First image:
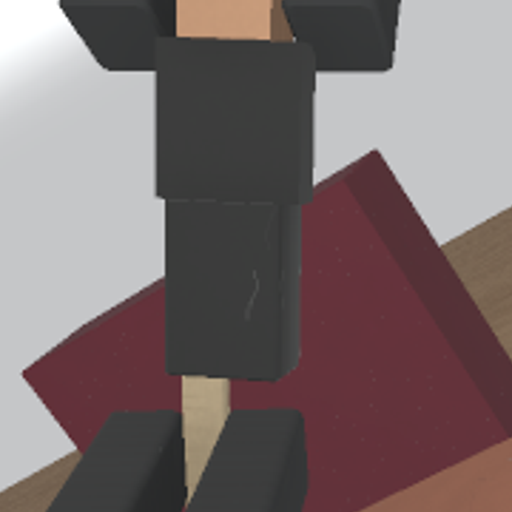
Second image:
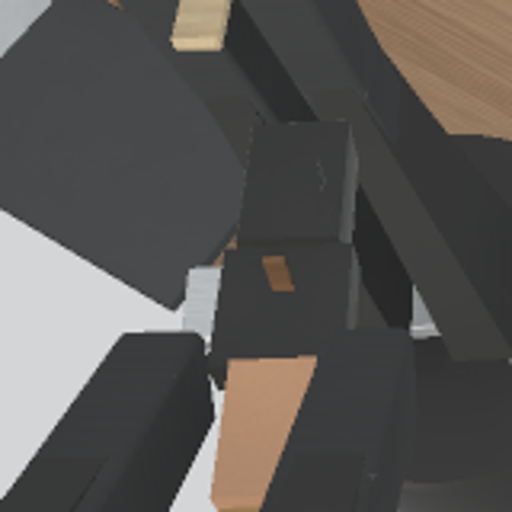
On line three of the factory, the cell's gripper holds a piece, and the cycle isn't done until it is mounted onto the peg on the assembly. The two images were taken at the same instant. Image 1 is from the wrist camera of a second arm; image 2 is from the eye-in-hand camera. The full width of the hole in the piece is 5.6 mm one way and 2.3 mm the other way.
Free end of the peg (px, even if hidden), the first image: (203, 338)
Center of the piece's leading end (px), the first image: (234, 370)
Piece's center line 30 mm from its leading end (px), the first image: (236, 63)
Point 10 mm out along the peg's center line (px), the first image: (200, 252)
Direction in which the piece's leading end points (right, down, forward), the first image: [-0.04, 0.99, 0.16]
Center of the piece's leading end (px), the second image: (306, 142)
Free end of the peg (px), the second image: (195, 46)
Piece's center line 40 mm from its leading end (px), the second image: (272, 445)
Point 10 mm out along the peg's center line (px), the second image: (180, 117)
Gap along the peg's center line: 0.4 mm
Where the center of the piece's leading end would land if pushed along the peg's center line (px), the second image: (307, 139)
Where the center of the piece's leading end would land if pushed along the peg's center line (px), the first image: (234, 374)

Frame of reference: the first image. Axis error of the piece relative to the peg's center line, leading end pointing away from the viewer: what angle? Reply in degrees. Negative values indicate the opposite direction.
-1

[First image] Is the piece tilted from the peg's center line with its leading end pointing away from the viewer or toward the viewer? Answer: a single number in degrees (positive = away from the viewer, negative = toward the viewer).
-1

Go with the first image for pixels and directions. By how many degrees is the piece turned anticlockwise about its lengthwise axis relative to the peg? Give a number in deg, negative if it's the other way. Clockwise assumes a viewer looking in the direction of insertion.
0

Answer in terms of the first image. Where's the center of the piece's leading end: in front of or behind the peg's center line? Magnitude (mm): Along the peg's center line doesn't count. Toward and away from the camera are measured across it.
In front, 18.5 mm

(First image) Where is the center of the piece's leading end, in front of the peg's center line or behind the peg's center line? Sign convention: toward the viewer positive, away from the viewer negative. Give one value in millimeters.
+18.5

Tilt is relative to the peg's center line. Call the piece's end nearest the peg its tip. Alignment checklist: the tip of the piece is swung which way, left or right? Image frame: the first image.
left
